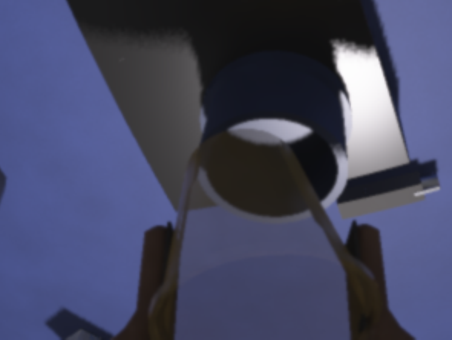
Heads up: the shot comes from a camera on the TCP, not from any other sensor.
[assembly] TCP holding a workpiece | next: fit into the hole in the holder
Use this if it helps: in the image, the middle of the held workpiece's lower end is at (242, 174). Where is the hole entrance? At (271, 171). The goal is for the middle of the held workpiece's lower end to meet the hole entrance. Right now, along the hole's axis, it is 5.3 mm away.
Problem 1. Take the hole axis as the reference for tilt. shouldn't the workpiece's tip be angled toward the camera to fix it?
yes
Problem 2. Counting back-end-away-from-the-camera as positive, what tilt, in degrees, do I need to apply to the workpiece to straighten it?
5 degrees
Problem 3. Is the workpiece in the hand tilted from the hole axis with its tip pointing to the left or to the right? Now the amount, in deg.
11° left
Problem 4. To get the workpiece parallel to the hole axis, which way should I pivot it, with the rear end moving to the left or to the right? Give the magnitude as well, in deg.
11° left
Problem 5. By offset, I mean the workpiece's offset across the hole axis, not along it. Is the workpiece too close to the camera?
Yes.
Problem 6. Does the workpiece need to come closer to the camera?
No.
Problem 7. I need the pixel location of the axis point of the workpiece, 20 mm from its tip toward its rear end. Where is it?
(251, 232)
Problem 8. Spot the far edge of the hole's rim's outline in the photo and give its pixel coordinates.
(264, 216)
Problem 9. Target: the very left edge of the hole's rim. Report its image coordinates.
(205, 163)
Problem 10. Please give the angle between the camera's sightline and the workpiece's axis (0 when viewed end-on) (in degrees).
37
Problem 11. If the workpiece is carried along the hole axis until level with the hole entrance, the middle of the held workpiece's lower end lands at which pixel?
(244, 159)
